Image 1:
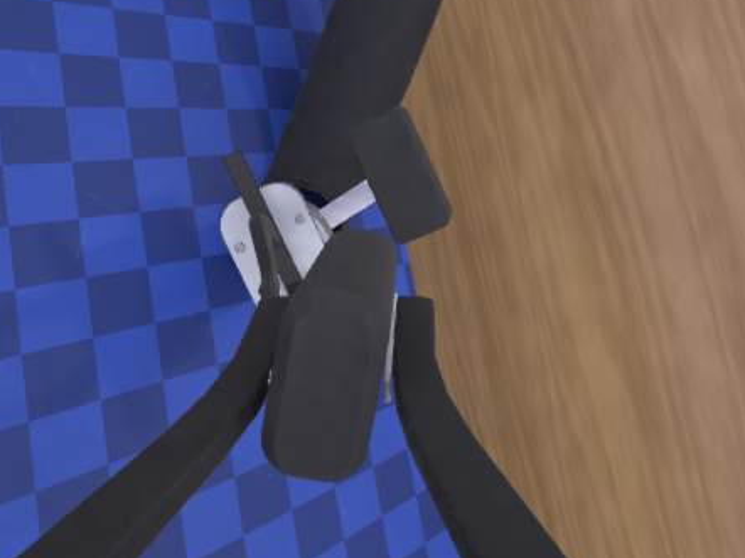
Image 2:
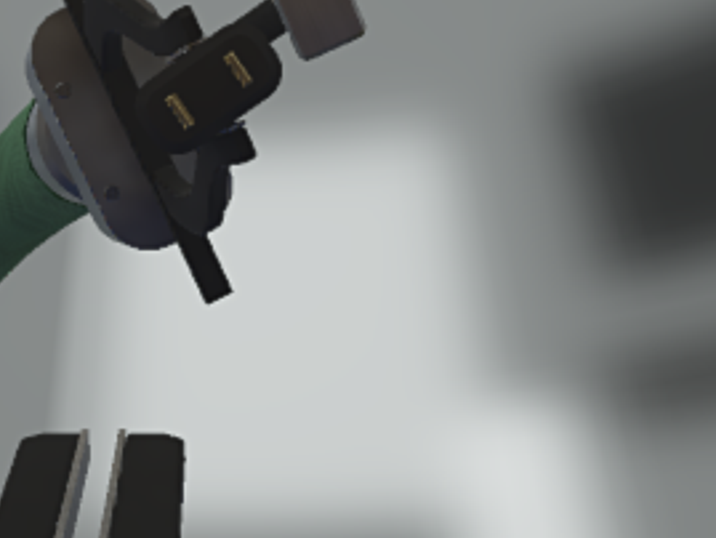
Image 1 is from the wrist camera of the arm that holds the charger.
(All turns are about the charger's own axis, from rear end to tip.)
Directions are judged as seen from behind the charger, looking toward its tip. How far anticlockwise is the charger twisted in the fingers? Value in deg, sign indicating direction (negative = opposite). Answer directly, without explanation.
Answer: -11

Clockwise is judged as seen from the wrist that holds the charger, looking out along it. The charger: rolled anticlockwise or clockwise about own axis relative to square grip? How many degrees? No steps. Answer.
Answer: clockwise, 11°

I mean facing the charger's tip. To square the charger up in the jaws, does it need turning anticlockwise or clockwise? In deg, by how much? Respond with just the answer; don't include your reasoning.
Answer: clockwise, 11°

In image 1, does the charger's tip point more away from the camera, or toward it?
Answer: away
